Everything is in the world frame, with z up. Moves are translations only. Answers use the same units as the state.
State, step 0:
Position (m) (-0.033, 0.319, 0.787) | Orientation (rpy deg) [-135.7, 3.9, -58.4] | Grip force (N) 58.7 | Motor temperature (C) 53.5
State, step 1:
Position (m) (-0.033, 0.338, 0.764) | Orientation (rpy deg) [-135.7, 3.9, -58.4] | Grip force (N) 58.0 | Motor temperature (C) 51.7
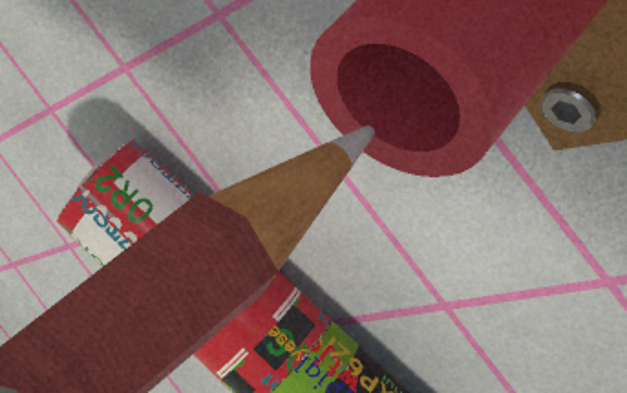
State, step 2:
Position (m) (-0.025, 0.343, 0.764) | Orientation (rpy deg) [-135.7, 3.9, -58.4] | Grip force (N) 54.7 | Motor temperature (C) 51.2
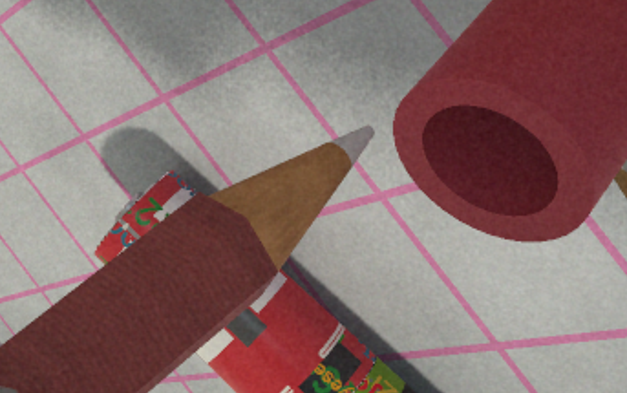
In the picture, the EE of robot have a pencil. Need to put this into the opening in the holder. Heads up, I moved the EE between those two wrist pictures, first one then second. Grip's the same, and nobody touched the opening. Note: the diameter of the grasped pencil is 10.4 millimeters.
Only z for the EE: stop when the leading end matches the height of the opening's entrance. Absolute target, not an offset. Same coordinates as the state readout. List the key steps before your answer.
Now at (-0.025, 0.343, 0.764)
Move by (0.000, 0.000, -0.001)
x: -0.025 + 0.000 = -0.025
y: 0.343 + 0.000 = 0.343
z: 0.764 - 0.001 = 0.763
Answer: (-0.025, 0.343, 0.763)
